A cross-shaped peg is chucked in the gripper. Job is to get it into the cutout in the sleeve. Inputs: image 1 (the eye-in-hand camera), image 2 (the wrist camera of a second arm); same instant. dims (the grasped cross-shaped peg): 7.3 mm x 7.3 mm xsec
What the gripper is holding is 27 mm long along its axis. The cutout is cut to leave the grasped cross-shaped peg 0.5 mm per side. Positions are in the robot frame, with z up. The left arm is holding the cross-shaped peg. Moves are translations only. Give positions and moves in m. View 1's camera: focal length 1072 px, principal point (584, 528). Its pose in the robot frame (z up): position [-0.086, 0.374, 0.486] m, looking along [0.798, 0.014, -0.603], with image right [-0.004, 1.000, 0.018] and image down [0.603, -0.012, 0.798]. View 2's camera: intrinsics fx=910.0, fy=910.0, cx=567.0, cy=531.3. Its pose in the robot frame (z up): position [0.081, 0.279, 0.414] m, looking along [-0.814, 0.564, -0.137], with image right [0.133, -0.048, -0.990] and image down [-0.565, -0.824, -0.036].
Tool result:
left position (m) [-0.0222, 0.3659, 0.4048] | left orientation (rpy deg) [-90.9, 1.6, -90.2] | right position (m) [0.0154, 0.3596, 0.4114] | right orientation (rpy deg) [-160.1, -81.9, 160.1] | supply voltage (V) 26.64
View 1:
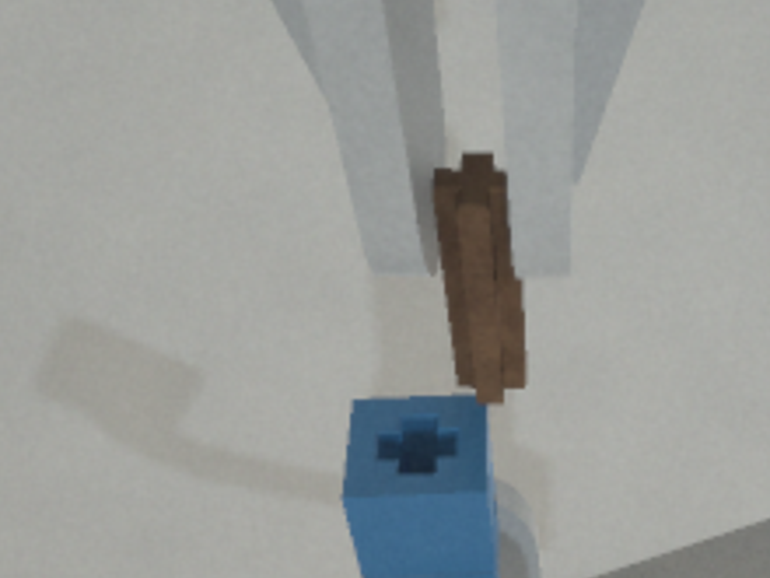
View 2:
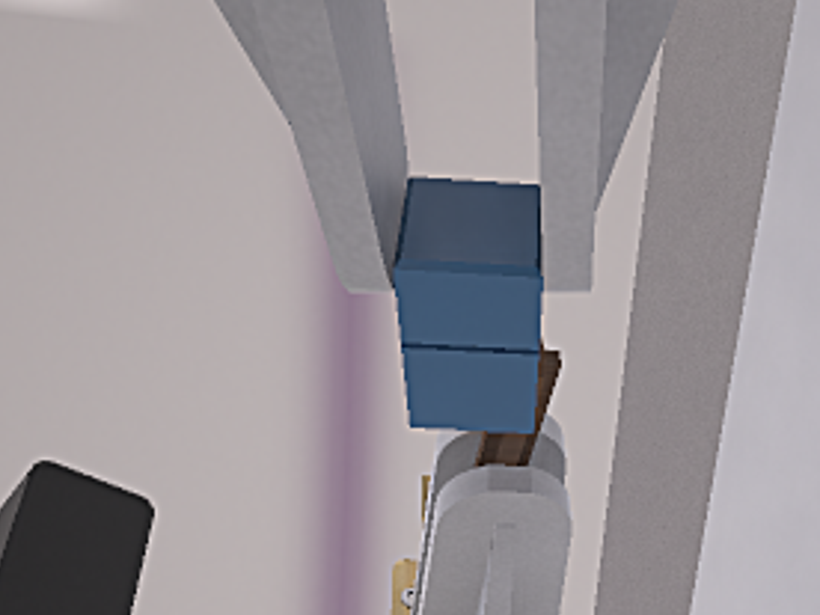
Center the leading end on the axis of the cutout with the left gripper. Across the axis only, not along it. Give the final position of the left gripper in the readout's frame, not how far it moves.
[-0.0227, 0.3582, 0.4123]

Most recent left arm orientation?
[-90.9, 1.6, -90.2]
